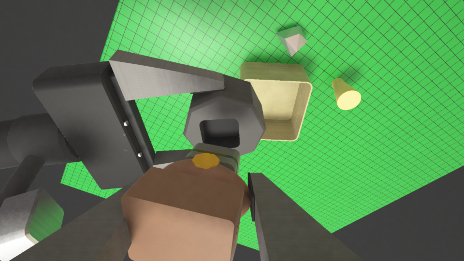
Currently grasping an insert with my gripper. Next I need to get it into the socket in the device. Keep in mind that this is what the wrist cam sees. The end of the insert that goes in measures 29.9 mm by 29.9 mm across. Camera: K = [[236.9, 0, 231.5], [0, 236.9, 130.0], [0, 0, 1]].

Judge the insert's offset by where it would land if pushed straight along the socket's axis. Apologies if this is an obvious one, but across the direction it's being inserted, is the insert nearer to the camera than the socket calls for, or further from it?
nearer

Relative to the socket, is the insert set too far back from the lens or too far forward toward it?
Too far forward toward the lens, 11 mm.

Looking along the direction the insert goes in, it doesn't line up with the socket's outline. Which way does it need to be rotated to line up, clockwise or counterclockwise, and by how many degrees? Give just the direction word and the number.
counterclockwise 8

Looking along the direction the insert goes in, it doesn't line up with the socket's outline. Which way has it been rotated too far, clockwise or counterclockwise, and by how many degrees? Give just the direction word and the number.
clockwise 8

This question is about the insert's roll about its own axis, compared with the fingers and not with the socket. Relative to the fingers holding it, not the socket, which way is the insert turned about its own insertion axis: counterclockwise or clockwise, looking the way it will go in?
Clockwise

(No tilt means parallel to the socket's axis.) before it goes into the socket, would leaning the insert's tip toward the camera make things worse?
no

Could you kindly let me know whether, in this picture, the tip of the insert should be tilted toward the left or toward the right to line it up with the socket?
The tip should be tilted toward the left.

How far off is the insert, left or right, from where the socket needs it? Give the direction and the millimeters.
1 mm left
